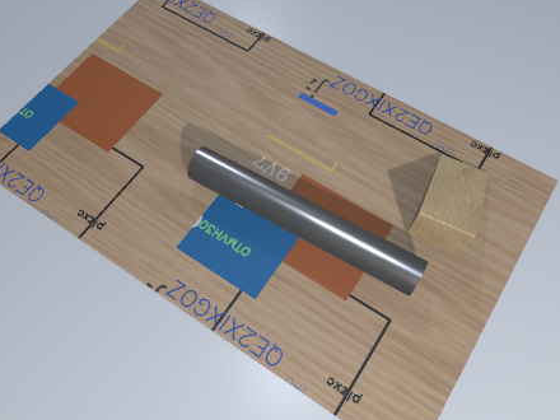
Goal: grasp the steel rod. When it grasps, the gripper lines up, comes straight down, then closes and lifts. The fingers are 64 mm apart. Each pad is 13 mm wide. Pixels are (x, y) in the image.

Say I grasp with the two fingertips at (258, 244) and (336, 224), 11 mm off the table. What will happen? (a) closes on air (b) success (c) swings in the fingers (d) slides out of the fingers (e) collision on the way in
e
